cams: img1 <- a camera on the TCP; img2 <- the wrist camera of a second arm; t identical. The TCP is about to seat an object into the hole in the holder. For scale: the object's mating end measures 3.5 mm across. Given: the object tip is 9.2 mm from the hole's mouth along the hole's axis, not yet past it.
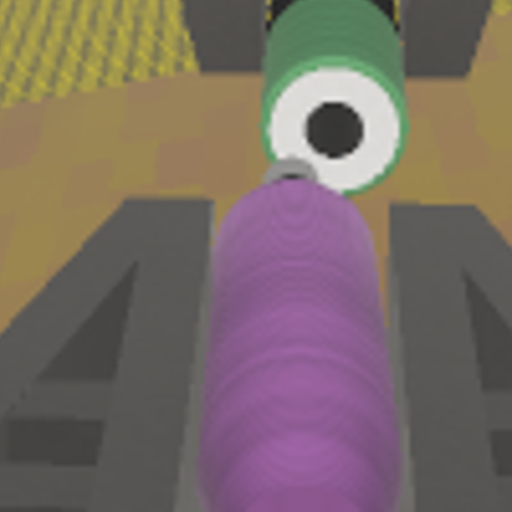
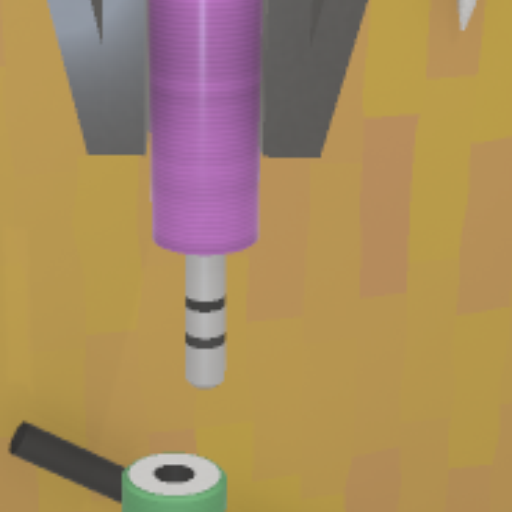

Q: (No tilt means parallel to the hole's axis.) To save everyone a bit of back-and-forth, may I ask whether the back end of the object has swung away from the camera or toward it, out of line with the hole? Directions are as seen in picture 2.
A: Toward
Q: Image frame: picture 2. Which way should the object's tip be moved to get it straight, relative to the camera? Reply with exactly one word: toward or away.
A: toward
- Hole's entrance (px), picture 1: (334, 129)
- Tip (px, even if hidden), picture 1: (291, 182)
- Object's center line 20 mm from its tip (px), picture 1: (294, 295)
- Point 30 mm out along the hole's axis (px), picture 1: (337, 329)
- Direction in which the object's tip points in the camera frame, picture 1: [0.00, -0.11, 0.99]
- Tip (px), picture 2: (205, 382)
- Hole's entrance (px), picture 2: (174, 473)
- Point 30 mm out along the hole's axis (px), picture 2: (177, 152)
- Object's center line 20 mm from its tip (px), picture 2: (205, 167)
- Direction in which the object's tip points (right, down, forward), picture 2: [0.01, 0.90, 0.44]
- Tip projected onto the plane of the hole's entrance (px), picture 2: (203, 473)
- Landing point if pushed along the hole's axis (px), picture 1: (293, 129)
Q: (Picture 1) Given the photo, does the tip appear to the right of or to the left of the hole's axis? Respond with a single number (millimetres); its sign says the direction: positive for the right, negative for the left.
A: -2.7
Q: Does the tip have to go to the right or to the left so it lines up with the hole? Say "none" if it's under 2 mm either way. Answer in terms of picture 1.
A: Right
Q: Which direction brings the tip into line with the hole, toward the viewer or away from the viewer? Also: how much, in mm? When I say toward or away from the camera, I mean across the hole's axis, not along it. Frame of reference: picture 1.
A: 0.0 mm
